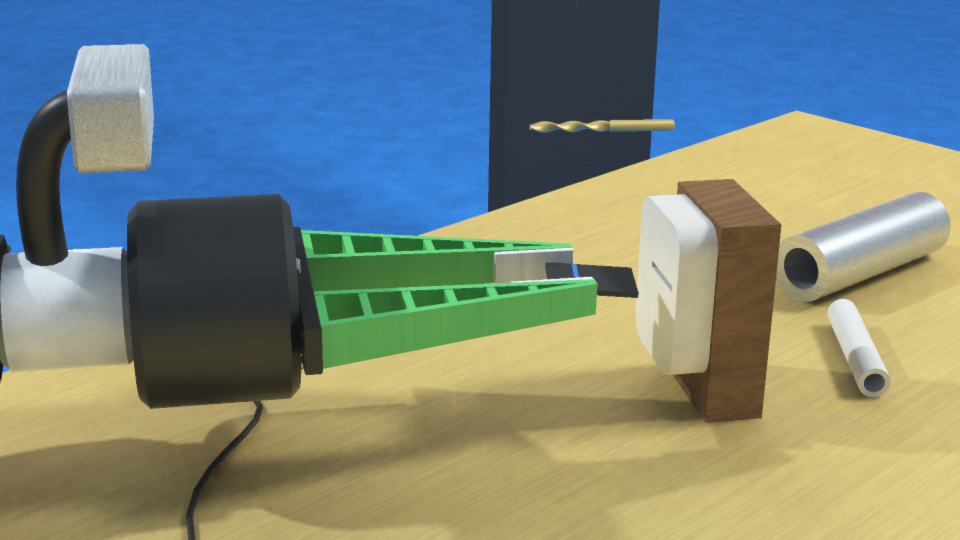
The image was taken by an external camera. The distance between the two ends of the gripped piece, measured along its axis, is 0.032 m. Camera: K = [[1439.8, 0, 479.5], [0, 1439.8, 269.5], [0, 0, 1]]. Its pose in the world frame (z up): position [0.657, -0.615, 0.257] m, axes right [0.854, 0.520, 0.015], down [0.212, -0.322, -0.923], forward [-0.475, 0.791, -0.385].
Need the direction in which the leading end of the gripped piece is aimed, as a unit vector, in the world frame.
[0.85, 0.53, -0.06]

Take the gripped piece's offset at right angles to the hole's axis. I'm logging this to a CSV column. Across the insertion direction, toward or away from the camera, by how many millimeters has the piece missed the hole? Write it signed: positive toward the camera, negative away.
5

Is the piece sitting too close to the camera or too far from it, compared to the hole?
Too close

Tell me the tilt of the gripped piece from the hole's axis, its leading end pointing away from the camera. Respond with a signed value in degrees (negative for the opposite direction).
-8

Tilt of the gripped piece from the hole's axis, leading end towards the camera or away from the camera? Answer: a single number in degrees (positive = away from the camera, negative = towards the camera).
-8

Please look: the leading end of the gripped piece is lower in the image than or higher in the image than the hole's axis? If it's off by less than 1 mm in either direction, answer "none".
lower

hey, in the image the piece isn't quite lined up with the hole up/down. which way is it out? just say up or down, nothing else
down

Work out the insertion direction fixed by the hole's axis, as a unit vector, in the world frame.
[0.74, 0.67, 0.00]

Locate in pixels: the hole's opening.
(661, 275)

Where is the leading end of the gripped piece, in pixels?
(634, 282)

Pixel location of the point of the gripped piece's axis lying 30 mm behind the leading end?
(552, 277)

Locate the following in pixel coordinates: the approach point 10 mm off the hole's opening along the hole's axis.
(635, 277)

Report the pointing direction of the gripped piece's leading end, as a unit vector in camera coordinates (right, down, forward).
[1.00, 0.06, 0.04]

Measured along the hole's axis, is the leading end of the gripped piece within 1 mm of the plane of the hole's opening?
no

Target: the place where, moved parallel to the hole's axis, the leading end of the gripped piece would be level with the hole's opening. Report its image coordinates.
(665, 280)

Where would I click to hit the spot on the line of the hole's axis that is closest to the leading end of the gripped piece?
(631, 277)
